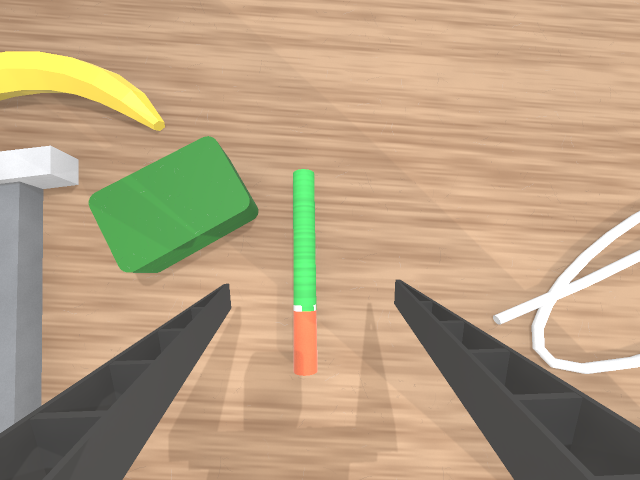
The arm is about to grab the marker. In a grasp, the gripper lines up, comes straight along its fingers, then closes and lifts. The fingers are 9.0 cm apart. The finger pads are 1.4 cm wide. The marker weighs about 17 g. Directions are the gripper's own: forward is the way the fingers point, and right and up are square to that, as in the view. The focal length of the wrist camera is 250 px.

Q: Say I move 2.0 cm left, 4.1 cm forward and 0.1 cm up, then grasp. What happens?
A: It's held firmly, and lifts cleanly.

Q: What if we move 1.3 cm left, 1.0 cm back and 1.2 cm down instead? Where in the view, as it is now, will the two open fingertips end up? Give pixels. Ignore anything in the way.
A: [201, 327] and [376, 322]

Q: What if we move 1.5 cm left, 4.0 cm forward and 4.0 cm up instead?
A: [221, 214] and [355, 212]

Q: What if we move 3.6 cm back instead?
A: [201, 334] and [423, 327]

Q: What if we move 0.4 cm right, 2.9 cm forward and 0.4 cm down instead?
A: [251, 283] and [386, 279]

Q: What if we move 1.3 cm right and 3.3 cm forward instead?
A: [265, 275] and [398, 271]

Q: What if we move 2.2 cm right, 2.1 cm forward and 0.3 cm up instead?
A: [276, 275] and [418, 272]

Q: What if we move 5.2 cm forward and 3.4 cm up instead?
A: [249, 221] and [373, 219]
